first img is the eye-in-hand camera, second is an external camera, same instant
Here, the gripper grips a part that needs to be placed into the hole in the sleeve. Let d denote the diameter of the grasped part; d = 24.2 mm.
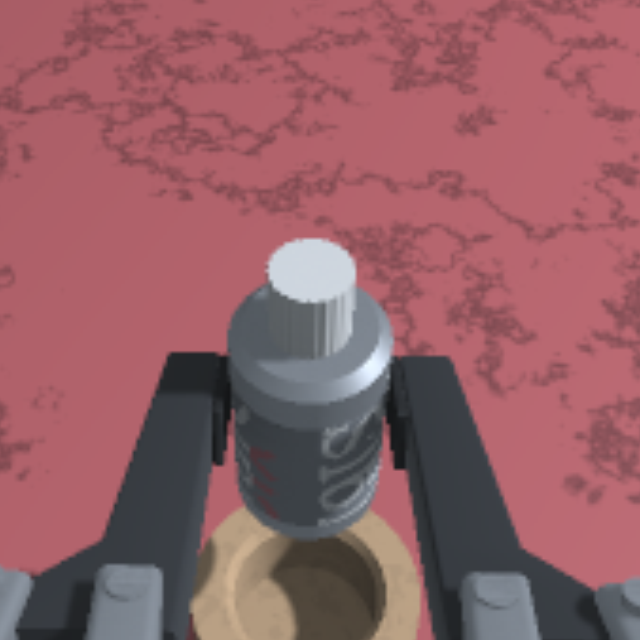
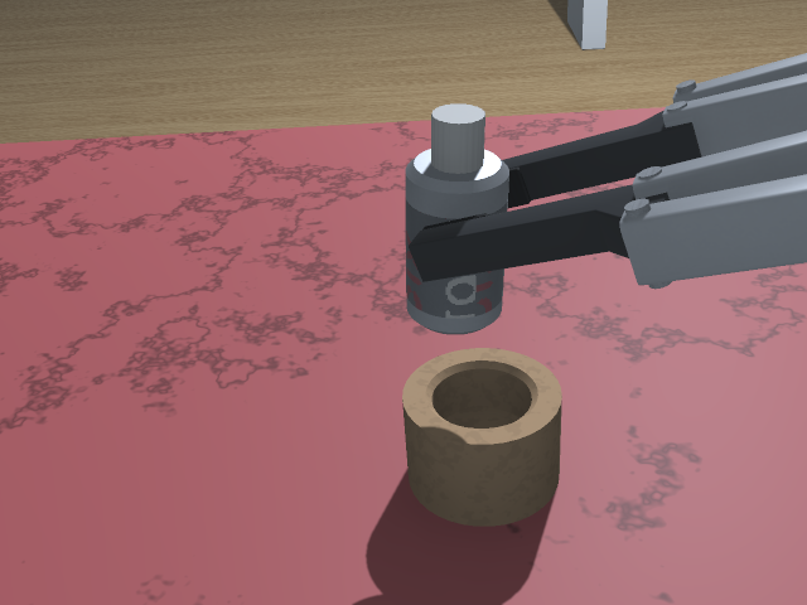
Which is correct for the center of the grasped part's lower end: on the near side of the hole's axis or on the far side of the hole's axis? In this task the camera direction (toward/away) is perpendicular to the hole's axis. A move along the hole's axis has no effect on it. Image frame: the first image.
far side

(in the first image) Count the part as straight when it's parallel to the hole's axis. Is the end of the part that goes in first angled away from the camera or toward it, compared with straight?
away

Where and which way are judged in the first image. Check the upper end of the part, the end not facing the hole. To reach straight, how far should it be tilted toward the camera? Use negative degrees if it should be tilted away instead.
-3°
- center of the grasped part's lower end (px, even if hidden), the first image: [307, 480]
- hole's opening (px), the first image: [305, 589]
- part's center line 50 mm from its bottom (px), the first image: [310, 286]
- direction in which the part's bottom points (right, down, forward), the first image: [0.01, 0.73, 0.69]
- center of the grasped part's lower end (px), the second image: [454, 312]
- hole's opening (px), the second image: [481, 392]
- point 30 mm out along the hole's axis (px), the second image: [479, 296]
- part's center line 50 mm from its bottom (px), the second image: [458, 128]
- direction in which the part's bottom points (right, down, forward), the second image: [0.01, 0.84, 0.54]
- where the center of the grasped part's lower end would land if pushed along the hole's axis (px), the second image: [457, 388]
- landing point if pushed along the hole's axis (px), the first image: [305, 555]
